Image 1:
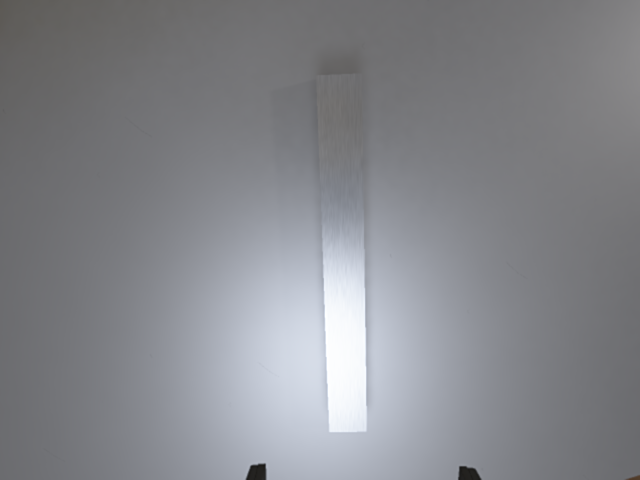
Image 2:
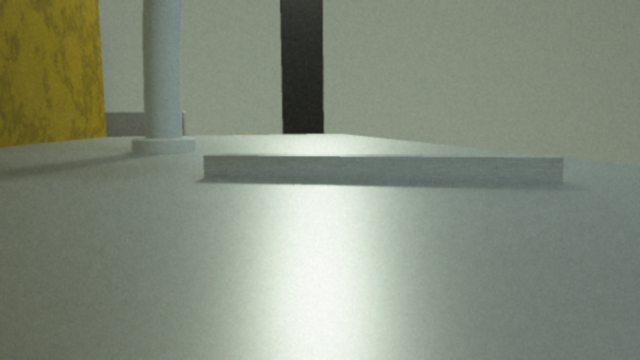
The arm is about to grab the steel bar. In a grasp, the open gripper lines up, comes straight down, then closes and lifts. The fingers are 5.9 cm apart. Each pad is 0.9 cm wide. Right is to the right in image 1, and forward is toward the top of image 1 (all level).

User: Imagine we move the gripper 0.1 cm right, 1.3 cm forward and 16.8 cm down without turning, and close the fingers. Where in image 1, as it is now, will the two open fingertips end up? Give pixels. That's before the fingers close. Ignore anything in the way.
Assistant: (302, 267) and (388, 267)

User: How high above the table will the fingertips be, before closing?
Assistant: 0.4 cm

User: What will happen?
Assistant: It's held firmly, and lifts cleanly.

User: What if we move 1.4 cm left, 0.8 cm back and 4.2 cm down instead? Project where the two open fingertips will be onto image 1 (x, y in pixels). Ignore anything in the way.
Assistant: (248, 410) and (392, 412)

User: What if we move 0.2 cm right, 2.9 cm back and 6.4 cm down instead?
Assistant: (292, 419) and (417, 421)

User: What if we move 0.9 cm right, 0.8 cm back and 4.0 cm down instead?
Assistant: (303, 414) and (449, 415)

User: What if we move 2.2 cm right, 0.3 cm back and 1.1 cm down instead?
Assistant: (337, 457) and (514, 459)
